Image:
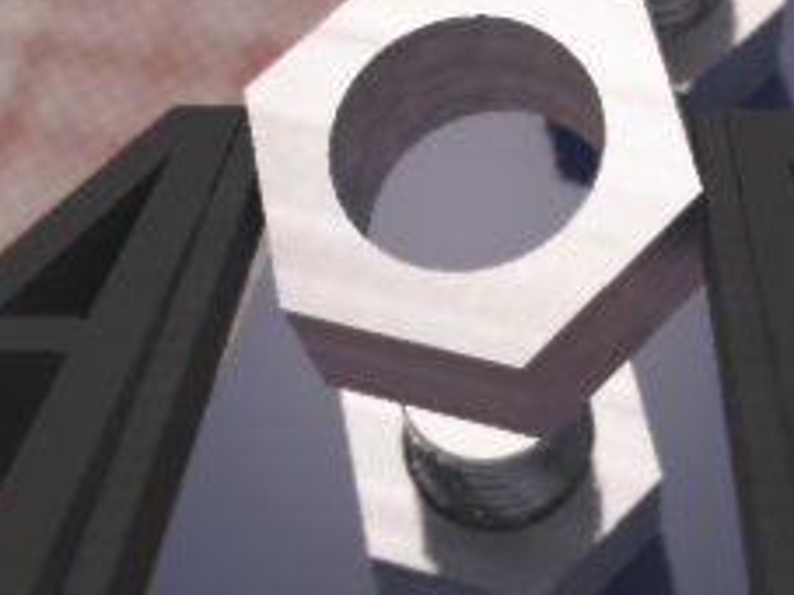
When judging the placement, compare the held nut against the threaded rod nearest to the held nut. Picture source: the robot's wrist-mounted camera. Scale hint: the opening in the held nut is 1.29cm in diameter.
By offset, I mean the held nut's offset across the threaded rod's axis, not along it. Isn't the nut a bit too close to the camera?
Yes
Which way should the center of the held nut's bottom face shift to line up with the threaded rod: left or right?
left
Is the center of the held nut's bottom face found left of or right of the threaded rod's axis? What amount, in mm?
1.7 mm right
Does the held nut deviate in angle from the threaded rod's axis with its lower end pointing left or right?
right
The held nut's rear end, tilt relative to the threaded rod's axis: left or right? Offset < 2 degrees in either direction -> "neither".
left
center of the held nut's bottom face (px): (496, 228)
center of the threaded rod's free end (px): (487, 370)
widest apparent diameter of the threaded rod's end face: 187 px
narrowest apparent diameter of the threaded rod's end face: 176 px
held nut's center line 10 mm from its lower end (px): (467, 140)
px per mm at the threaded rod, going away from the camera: 15.5
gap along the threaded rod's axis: 27.7 mm
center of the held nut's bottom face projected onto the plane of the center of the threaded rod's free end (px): (526, 434)
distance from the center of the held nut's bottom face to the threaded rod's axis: 4.8 mm
